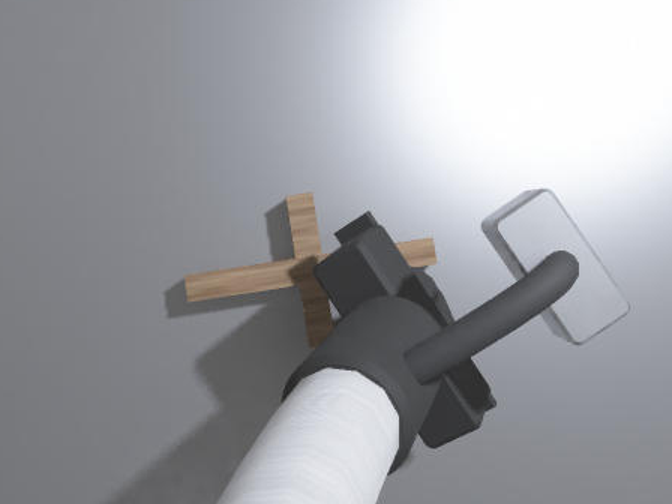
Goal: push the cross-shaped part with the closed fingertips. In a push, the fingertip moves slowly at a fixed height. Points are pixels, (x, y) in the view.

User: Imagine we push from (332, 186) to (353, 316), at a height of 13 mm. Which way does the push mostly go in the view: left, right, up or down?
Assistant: down

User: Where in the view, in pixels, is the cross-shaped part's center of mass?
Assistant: (310, 269)

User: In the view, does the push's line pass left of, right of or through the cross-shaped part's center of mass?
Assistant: Right of it

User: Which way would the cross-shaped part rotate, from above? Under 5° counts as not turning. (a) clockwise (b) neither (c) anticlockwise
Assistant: a
